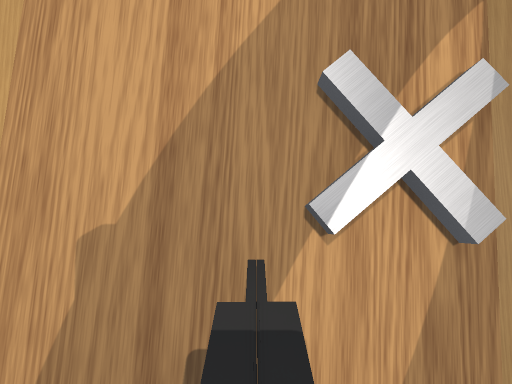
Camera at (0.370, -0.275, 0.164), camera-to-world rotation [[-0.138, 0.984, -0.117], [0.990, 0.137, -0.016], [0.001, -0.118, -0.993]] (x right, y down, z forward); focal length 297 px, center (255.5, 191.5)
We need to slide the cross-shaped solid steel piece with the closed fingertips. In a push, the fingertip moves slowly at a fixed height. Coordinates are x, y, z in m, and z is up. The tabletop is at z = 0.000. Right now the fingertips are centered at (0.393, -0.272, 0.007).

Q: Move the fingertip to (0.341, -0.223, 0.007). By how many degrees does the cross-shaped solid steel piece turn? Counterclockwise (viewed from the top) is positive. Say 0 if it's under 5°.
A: 0

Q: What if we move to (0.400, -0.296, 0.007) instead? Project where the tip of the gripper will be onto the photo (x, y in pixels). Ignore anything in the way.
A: (208, 279)

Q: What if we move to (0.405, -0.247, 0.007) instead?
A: (302, 303)
